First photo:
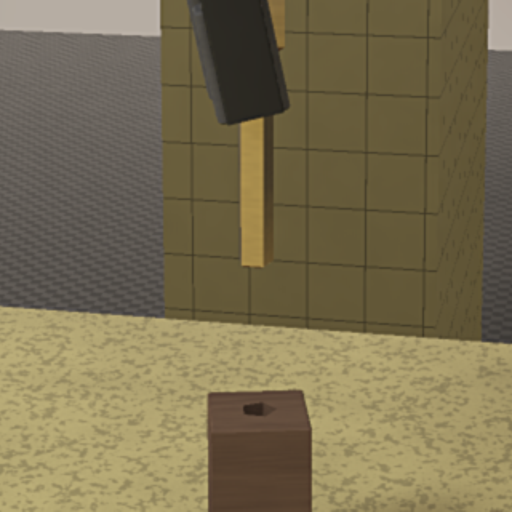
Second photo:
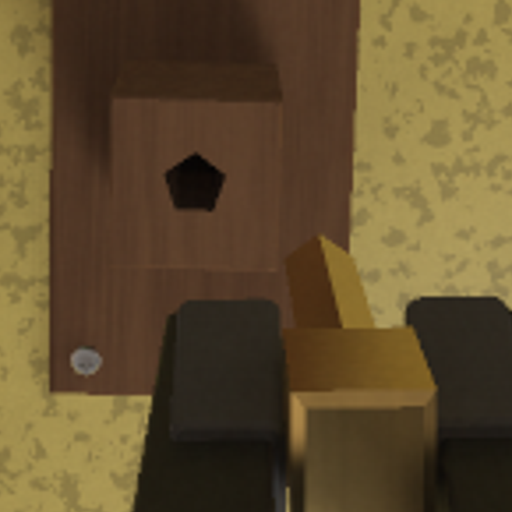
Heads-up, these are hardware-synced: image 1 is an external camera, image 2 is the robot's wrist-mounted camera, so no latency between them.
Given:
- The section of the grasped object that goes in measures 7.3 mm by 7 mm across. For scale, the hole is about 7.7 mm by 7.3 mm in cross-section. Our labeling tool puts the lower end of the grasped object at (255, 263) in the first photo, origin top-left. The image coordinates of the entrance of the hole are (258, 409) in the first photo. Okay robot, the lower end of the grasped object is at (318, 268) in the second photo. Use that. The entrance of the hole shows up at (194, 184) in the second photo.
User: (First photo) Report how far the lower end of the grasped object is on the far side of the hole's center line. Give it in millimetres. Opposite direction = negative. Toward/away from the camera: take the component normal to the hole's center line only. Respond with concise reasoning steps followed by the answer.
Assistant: Tip at (255, 263), hole at (258, 409)
Gap along the axis ≈ 38.5 mm
Pushed straight in, it lands at (255, 436)
Its miss has a component of 26.9 px toward the camera
Scale that way ≈ 1.94 px/mm
Offset = 26.9 / 1.94 = 13.9 mm
=> -13.9

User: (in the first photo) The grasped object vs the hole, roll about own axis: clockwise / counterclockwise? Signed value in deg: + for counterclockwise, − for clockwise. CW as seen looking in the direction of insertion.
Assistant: +2

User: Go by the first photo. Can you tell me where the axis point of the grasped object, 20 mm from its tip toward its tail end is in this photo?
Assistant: (255, 170)

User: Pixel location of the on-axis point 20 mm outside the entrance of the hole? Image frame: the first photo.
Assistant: (258, 323)

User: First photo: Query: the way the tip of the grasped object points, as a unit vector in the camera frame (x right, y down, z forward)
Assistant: [0.00, 0.98, 0.21]

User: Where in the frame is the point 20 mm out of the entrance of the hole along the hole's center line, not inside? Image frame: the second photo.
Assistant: (191, 215)

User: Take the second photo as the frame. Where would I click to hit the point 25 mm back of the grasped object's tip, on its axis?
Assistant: (332, 326)

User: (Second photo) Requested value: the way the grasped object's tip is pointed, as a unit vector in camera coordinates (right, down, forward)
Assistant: [-0.03, -0.24, 0.97]

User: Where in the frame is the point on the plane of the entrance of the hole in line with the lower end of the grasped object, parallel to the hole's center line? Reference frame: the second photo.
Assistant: (306, 200)

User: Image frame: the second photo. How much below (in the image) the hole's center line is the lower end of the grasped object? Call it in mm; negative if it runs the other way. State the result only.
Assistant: +2.0

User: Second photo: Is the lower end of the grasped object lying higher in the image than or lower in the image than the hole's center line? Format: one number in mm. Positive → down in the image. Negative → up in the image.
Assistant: +2.0

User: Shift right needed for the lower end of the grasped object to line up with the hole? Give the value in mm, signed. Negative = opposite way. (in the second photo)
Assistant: -13.7
